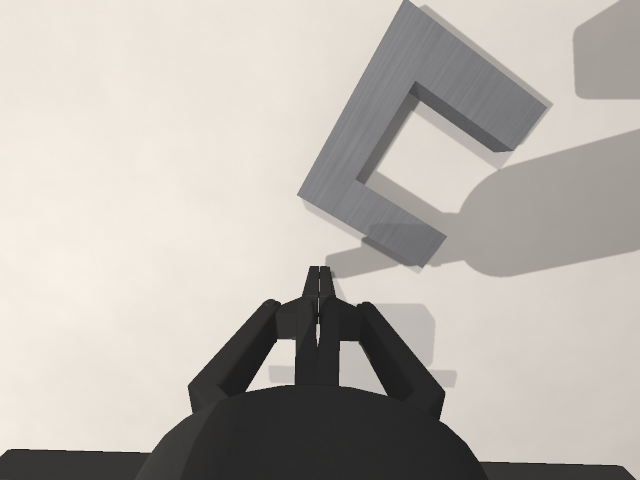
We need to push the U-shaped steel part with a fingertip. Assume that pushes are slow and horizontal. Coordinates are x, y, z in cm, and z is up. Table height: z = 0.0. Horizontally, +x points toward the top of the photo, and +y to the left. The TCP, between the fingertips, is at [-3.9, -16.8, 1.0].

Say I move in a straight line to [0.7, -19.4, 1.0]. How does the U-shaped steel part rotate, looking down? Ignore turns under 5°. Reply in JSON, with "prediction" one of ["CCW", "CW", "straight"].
{"prediction": "straight"}

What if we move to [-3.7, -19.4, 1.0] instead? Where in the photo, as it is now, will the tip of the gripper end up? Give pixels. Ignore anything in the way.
[360, 274]

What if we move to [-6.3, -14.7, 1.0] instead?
[287, 310]

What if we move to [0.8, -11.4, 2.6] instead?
[211, 206]

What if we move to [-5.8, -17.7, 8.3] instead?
[340, 417]
